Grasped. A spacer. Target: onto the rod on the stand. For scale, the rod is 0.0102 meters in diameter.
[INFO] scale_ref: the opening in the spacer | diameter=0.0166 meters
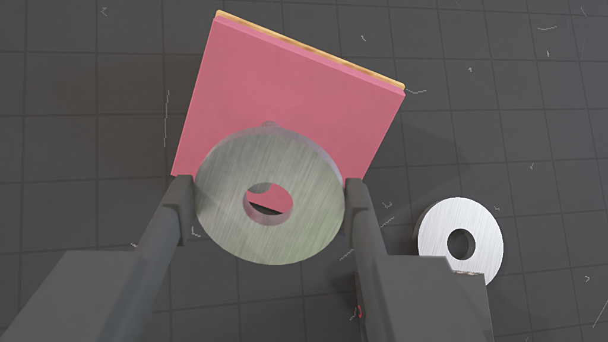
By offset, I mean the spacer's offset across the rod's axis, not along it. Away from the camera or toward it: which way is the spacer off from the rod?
away
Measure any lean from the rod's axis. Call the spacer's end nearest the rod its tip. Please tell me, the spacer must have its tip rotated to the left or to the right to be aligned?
To the left.
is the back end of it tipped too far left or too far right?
left
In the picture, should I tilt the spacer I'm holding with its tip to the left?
Yes
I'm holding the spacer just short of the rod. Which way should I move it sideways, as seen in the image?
Left.
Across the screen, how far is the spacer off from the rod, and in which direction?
5.5 mm to the right
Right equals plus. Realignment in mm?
-5.5 mm
